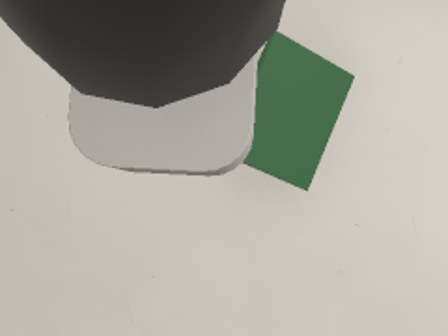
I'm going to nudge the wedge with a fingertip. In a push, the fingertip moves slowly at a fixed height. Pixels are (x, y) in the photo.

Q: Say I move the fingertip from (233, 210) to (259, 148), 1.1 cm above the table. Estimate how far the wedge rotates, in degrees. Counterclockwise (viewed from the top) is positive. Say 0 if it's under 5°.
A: 0

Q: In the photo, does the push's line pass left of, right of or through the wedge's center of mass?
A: Through it

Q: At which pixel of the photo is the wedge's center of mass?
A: (277, 107)

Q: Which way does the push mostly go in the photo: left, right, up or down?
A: up
